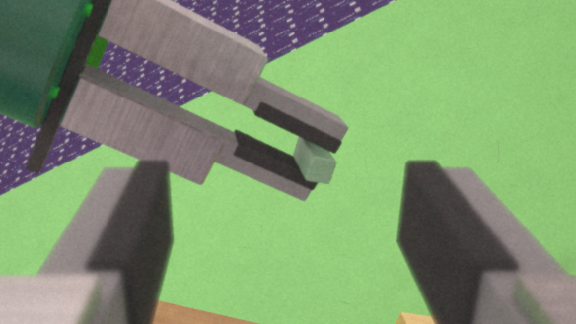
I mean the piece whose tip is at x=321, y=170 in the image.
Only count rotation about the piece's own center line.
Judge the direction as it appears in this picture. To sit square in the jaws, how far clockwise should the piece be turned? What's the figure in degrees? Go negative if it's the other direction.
13
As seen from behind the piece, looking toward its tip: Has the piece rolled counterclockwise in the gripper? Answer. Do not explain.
No
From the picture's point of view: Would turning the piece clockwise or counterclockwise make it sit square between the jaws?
Clockwise
